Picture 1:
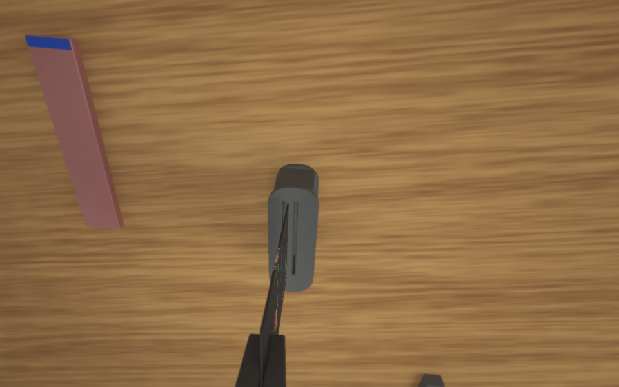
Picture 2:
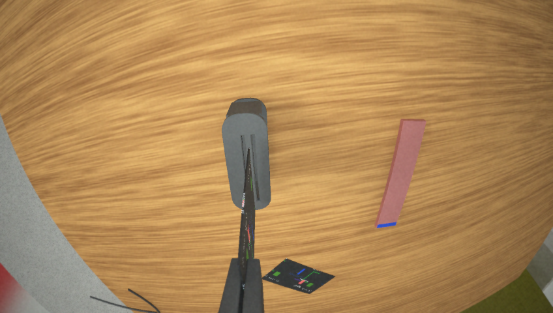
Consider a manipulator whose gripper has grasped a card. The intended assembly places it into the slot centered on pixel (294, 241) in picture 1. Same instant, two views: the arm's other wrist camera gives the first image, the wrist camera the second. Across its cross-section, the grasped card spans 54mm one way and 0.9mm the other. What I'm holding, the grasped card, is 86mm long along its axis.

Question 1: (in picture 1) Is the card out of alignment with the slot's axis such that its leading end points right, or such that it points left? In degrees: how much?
0°
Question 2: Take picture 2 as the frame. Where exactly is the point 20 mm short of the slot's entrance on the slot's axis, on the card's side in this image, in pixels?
(244, 187)
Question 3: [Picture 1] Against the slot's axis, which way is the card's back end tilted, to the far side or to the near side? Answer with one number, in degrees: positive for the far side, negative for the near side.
-3
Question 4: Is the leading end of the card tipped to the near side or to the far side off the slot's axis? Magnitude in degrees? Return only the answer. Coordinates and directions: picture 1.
3° to the far side
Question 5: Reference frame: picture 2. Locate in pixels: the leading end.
(251, 181)
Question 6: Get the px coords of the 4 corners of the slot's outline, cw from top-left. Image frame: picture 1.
(294, 203), (297, 203), (294, 274), (292, 274)
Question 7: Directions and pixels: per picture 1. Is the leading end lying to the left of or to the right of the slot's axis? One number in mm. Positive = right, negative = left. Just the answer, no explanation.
-4.4
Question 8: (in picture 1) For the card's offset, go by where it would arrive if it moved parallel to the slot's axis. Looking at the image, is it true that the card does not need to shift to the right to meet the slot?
No
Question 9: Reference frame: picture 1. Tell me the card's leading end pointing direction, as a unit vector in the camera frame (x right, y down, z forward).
[0.03, -0.40, 0.92]
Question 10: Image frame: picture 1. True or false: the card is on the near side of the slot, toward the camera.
True
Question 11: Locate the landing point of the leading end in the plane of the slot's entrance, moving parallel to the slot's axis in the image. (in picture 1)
(288, 236)
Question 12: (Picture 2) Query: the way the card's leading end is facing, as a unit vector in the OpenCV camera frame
[-0.05, -0.49, 0.87]
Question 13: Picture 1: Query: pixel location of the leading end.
(286, 244)
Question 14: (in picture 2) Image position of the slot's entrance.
(246, 171)
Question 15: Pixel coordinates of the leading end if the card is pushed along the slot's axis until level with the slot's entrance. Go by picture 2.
(252, 174)
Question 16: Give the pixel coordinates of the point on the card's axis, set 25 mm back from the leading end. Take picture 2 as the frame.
(250, 206)
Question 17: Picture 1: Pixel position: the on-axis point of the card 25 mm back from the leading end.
(282, 271)
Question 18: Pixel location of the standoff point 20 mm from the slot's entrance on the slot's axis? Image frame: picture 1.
(291, 262)
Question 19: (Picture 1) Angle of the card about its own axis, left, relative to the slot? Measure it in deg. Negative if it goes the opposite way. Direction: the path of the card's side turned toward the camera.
-1
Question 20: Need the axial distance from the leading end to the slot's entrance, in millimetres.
8.4
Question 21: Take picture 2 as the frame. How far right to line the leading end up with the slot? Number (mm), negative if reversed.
-4.6
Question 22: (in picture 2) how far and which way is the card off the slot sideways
4.6 mm right
